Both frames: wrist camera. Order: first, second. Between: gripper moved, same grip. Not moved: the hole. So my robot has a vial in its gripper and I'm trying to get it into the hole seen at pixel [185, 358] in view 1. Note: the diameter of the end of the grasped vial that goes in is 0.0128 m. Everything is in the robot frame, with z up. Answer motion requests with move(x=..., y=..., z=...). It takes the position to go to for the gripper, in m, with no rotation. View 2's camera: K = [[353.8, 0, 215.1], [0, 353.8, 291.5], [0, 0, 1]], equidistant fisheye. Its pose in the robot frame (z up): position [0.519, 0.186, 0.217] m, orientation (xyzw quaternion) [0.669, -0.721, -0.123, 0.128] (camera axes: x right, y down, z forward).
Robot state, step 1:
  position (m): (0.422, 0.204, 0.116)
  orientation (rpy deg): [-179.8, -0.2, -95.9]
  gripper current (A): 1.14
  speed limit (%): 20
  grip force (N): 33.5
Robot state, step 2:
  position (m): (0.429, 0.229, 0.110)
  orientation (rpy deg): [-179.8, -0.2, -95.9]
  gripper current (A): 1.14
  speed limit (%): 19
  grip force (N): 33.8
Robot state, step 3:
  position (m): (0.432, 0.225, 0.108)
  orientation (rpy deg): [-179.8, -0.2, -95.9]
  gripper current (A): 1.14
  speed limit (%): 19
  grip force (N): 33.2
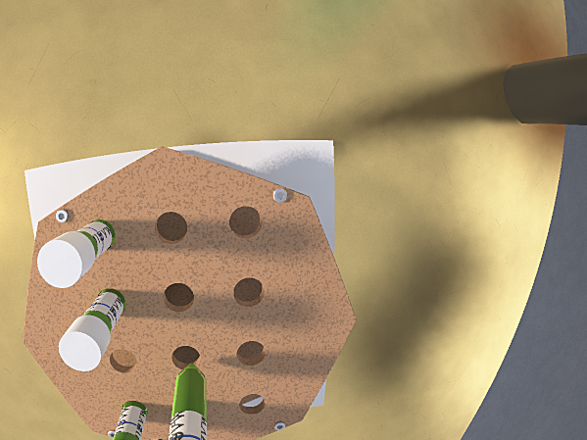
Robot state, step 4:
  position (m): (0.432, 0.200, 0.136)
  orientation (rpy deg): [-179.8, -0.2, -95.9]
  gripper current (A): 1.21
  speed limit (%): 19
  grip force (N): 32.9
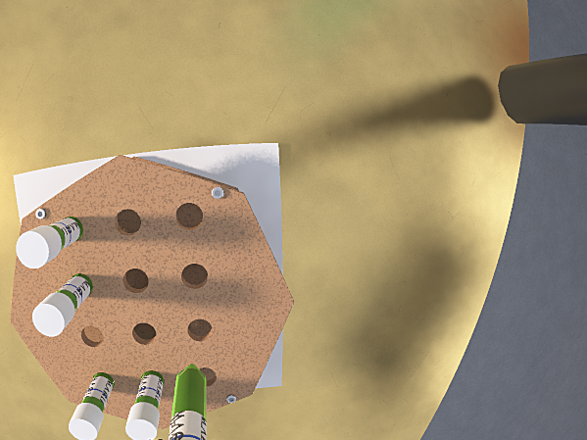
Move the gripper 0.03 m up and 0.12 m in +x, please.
move(x=0.552, y=0.200, z=0.166)
